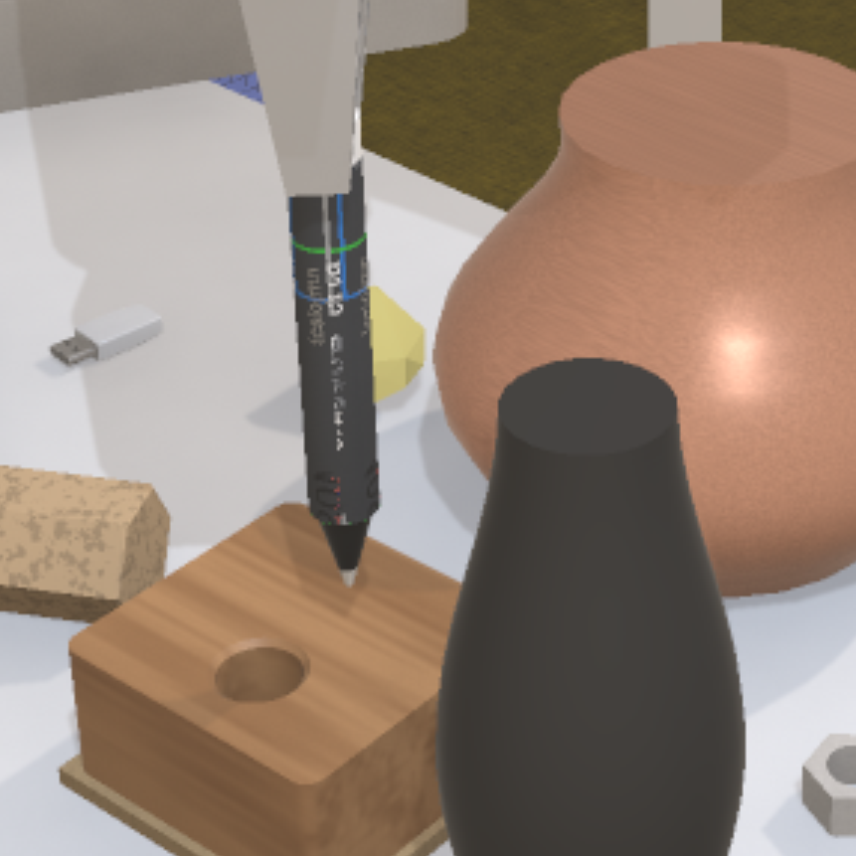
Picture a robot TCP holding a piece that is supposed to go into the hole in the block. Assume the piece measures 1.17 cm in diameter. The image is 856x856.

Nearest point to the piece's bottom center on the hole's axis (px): [254, 614]
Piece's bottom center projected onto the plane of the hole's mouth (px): [352, 639]
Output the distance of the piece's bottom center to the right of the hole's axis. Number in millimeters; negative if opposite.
15.7
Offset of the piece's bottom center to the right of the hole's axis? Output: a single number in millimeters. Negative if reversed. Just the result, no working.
15.7
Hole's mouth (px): [259, 669]
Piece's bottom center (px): [349, 584]
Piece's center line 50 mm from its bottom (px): [333, 325]
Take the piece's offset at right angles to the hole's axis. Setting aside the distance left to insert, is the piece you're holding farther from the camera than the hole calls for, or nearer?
Farther
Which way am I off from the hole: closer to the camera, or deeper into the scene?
Deeper into the scene.
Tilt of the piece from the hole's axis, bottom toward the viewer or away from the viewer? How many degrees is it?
0.0°
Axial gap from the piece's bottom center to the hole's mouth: 11.2 mm
